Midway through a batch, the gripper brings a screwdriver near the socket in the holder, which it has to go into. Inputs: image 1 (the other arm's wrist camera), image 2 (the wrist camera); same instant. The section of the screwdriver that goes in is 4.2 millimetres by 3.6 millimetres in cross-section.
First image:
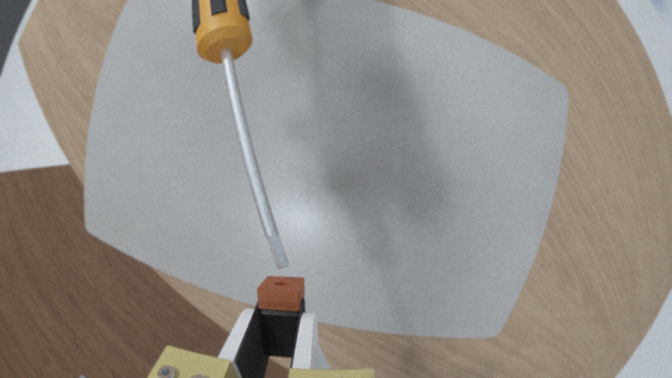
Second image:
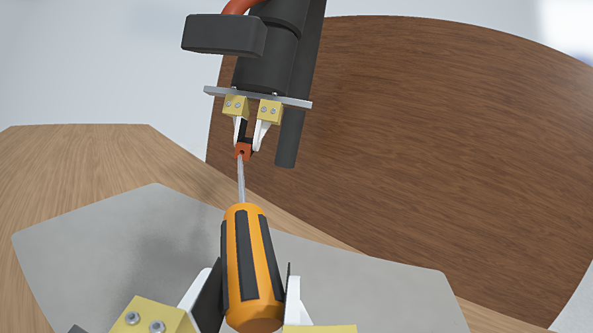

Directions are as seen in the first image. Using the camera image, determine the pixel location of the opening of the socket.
(281, 283)
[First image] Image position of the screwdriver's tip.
(283, 266)
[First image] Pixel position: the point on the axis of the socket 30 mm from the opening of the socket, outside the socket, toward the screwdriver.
(280, 181)
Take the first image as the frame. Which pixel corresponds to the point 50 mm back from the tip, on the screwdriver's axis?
(238, 112)
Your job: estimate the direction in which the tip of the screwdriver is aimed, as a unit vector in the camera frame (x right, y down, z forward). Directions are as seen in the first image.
[0.31, 0.95, -0.04]
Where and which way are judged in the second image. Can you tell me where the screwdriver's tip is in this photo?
(239, 156)
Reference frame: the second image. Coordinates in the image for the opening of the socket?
(241, 152)
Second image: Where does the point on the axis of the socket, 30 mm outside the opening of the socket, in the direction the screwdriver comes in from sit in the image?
(229, 166)
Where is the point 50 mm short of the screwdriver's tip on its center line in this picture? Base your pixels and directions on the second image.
(241, 189)
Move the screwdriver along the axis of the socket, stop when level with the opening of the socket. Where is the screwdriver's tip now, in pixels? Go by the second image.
(241, 154)
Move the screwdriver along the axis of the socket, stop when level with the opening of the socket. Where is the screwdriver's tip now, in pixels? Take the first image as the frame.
(283, 281)
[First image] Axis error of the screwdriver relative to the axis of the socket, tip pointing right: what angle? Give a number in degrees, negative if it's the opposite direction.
17.3
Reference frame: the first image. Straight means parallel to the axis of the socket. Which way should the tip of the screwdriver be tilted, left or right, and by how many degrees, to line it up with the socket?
Left, 17.3 degrees
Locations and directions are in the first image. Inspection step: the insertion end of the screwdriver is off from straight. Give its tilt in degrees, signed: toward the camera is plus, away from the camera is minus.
4.6°
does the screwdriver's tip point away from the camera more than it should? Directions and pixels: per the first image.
no
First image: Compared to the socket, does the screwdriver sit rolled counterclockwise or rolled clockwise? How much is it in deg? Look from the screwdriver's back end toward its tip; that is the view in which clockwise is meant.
Can't tell exactly from this view: somewhere between 20.0° clockwise and 14.0° counterclockwise. I'd look again from closer, or from another side.
